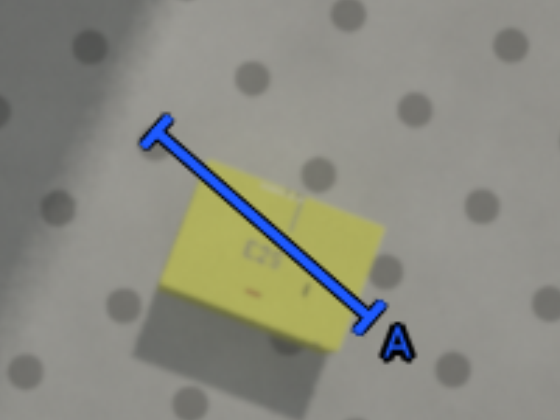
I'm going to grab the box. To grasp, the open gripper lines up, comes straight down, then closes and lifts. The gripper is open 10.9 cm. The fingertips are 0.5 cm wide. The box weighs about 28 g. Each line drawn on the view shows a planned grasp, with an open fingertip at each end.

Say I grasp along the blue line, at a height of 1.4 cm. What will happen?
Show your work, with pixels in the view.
Open fingertips: [156, 131] and [369, 317]
Way in: clear.
The fingers overlap it by 1.8 cm from their tips.
Width at the pads: 7.5 cm
Once gripped, the pads press on it about 10° from head-on.
Weight: about 28 g
Center of mass: [266, 259], 1.2 cm horizontally from the middle of where it's gripped
The pads can hold that.
Answer: It's held firmly, and lifts cleanly.
